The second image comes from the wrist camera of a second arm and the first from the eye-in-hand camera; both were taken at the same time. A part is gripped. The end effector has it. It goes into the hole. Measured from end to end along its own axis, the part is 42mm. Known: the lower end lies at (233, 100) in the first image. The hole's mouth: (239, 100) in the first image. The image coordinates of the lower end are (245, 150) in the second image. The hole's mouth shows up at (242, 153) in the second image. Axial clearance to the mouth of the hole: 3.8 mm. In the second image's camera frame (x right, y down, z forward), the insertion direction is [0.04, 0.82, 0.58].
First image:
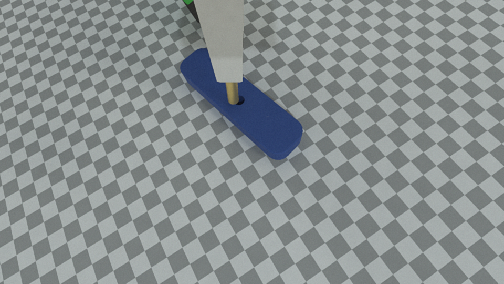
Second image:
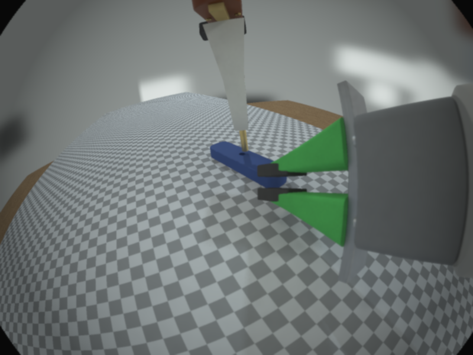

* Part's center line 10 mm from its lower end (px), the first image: (232, 90)
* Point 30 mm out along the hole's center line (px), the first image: (231, 74)
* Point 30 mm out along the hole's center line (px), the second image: (241, 129)
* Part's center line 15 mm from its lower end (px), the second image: (243, 138)
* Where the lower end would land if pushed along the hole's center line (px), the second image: (245, 153)
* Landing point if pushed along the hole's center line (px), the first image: (234, 102)

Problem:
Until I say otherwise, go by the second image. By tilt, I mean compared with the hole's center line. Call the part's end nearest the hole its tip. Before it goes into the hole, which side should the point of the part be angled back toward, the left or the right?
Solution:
It should be angled back toward the left.

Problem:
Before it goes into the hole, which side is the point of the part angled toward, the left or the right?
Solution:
It's angled toward the right.

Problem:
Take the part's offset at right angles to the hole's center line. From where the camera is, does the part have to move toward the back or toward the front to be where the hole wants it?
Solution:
front

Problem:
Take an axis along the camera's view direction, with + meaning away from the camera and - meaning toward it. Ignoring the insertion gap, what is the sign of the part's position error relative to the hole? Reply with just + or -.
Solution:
+

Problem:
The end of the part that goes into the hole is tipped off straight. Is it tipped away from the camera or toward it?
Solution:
away

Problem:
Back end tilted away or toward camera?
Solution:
toward
